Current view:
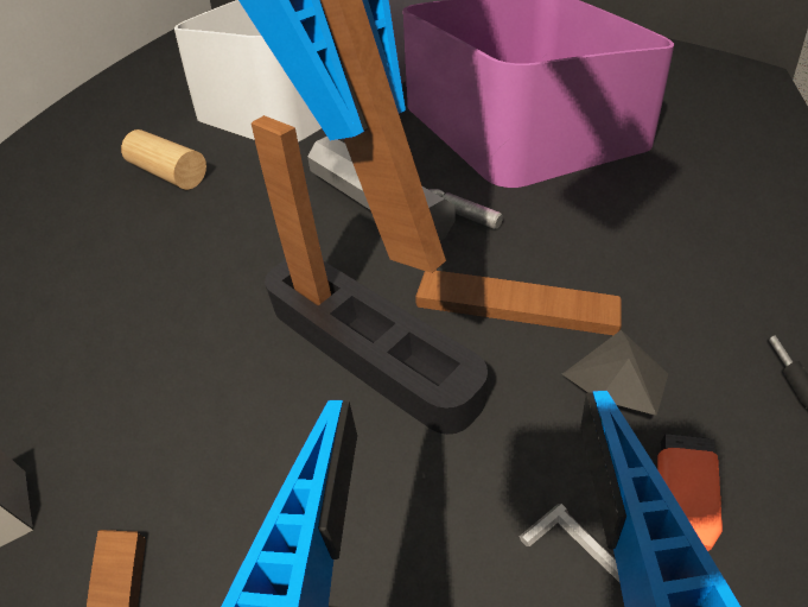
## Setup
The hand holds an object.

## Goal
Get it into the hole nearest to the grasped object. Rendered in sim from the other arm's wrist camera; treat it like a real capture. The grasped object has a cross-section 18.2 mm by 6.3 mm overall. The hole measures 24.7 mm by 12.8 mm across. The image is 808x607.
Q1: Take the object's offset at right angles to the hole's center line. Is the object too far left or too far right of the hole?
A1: right
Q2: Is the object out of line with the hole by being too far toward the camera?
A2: Yes
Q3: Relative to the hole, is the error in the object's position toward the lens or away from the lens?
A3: Toward the lens
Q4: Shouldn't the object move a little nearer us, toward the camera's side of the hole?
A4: No
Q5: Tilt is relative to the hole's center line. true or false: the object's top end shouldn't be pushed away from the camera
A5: true
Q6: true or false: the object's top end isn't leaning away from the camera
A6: false
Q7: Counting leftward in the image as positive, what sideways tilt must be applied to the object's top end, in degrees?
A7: -13°
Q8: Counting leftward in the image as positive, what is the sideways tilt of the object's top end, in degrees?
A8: 13°
